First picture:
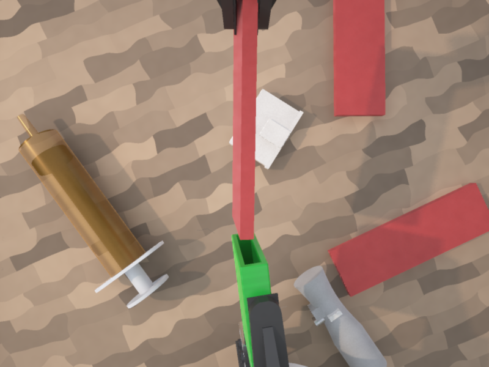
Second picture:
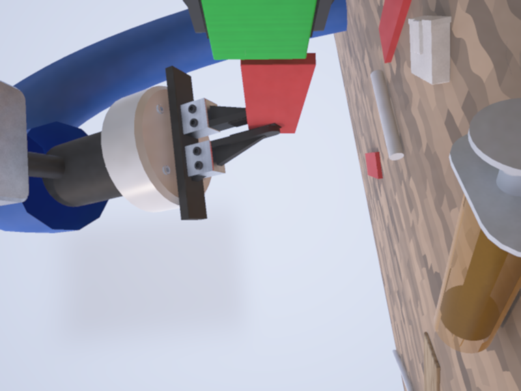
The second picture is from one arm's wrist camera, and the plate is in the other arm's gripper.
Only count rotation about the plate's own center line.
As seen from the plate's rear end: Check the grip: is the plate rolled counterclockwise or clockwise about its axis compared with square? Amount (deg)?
7° counterclockwise

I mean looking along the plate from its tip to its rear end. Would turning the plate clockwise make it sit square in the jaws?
no

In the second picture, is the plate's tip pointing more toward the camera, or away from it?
toward

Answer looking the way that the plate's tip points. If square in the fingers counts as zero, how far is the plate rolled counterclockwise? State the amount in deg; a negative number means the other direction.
7

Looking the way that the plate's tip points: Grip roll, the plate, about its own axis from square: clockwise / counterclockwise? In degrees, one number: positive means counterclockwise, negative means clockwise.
7
